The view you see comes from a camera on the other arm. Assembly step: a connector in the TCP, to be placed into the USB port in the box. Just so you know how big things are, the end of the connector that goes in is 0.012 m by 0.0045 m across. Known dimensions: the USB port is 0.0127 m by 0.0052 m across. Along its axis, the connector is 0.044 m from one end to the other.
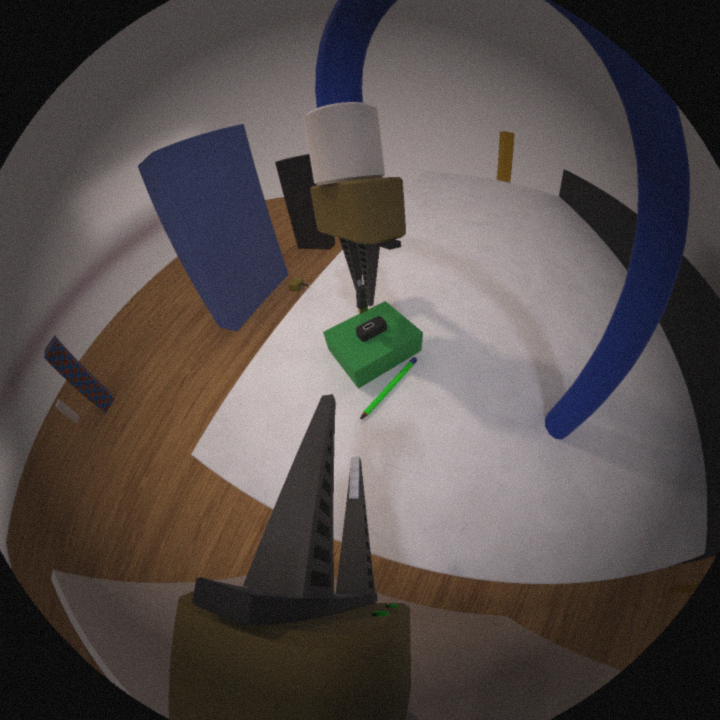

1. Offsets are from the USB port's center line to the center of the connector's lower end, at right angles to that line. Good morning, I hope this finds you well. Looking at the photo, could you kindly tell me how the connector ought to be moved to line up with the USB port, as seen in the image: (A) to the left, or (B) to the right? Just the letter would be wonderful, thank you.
B

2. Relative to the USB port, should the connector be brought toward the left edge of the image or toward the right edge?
It should be brought toward the right edge.

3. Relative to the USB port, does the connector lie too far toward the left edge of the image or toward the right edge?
It lies too far toward the left edge.

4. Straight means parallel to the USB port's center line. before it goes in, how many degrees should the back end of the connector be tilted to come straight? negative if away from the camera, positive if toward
-11°

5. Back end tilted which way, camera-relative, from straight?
Toward the camera.

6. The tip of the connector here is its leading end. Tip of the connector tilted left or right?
Left
